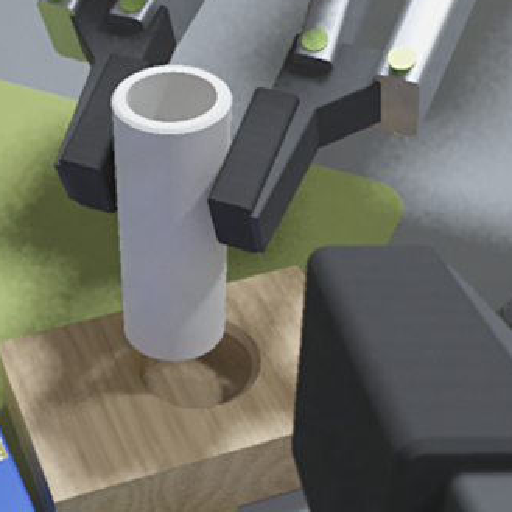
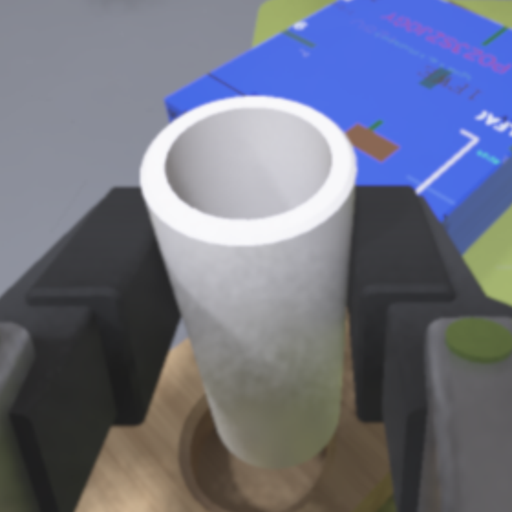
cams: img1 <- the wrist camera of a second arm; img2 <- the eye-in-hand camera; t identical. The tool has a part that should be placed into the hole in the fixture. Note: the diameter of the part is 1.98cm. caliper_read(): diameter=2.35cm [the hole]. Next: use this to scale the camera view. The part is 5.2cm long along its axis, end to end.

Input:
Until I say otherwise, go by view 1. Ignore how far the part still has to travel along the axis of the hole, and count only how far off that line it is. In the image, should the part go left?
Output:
No

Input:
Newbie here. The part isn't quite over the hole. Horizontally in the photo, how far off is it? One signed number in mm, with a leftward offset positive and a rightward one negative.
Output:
+4 mm
